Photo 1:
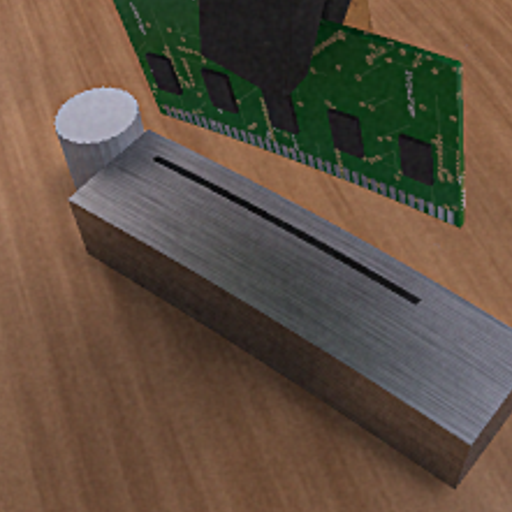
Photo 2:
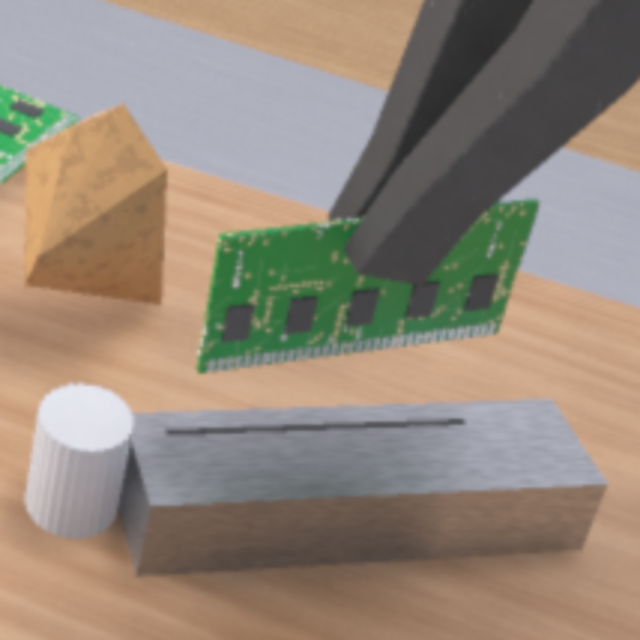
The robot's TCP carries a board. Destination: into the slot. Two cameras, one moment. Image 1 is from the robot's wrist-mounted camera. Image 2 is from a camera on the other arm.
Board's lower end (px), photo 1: [300, 160]
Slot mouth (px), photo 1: [277, 221]
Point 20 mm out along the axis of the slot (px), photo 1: [272, 156]
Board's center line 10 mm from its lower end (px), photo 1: [292, 125]
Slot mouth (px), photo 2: [319, 427]
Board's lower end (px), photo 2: [350, 351]
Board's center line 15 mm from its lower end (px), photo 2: [362, 302]
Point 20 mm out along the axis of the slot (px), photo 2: [338, 357]
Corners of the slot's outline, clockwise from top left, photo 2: [169, 429], [458, 419], [462, 424], [171, 435]
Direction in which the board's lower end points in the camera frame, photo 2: [-0.08, 0.82, 0.57]
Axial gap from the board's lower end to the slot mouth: 18.8 mm
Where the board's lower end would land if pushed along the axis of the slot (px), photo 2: [332, 416]
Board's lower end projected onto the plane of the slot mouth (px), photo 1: [303, 221]
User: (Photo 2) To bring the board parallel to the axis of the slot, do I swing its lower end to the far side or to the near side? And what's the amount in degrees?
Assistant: 8° to the near side
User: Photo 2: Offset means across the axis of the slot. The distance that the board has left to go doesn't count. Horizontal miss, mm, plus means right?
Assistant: 2.2 mm
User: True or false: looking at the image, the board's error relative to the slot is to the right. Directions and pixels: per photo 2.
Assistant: True
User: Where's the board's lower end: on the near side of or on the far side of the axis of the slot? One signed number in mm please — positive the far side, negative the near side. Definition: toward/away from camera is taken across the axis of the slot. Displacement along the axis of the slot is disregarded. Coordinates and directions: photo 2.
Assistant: 4.9
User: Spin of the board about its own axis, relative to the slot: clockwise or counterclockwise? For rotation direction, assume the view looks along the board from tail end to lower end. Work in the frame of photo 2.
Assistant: Counterclockwise
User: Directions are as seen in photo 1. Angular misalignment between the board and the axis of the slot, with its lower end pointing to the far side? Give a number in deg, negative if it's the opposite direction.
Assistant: 2
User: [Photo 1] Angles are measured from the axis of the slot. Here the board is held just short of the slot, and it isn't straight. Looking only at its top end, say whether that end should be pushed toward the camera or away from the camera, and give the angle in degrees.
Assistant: Away from the camera, 2°
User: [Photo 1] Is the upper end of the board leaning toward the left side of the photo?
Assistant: Yes
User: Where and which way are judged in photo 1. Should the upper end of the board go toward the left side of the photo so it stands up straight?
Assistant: No
